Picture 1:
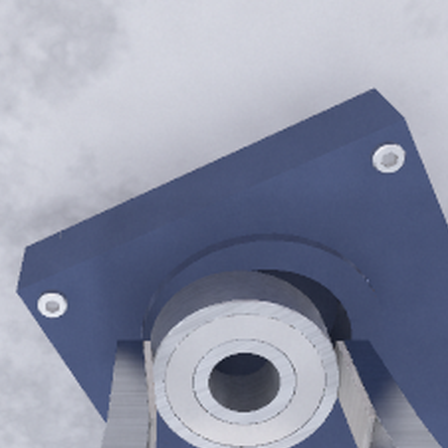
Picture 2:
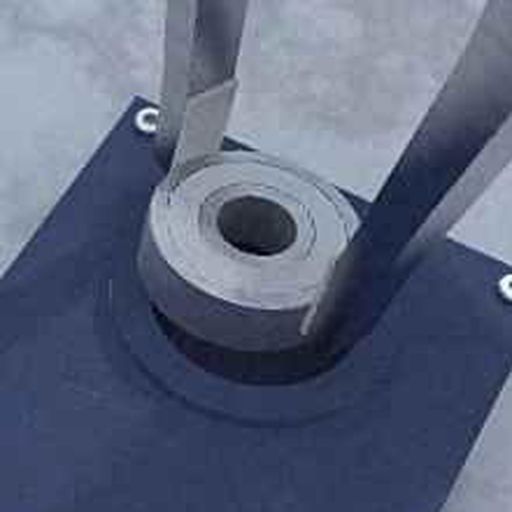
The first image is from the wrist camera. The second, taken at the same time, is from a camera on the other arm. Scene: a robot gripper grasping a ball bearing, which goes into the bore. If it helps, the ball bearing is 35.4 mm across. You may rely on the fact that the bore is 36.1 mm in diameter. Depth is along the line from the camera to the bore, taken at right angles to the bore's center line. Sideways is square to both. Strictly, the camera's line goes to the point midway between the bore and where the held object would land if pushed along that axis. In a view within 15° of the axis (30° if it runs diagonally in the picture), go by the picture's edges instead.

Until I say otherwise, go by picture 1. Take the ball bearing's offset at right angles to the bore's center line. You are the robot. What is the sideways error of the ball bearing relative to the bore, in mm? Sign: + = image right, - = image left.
-4.9 mm
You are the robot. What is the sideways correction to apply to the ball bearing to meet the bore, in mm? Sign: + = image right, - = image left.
+4.9 mm
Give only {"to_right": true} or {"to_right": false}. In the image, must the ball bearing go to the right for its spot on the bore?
{"to_right": true}
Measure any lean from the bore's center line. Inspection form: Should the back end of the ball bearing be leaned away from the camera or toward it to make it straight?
The back end should be leaned 4° away from the camera.
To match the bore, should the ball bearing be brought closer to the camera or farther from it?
Farther
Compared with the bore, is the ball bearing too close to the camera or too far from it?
Too close
